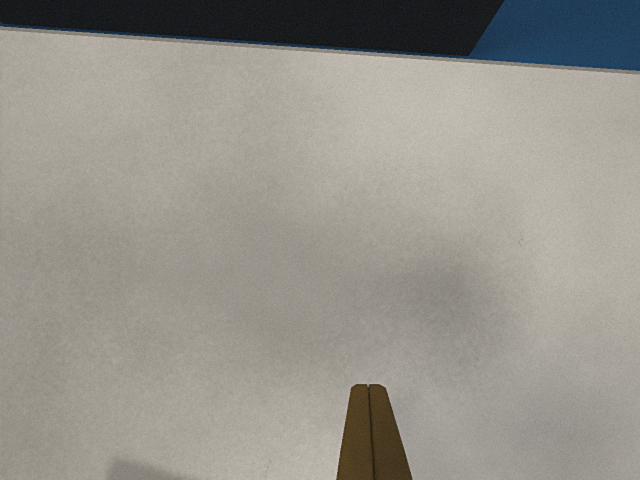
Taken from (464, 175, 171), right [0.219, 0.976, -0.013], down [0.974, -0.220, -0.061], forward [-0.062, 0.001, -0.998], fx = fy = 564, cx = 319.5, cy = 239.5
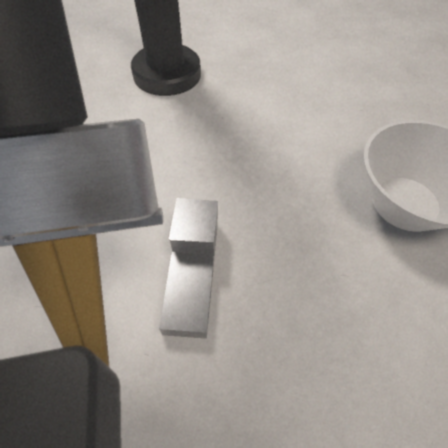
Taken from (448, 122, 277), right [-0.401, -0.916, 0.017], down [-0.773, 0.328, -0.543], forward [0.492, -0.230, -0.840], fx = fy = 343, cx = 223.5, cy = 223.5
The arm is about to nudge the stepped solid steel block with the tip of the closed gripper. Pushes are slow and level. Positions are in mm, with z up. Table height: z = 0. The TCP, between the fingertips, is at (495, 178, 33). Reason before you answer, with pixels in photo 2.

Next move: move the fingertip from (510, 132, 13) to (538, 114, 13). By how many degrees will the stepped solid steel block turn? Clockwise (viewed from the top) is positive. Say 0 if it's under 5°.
Center of mass: (192, 256)
Path: (170, 360) to (180, 314)
Looking along the push, its line passes 1 mm right of the center of mass.
That leaves almost no lever to turn it.
Answer: 0
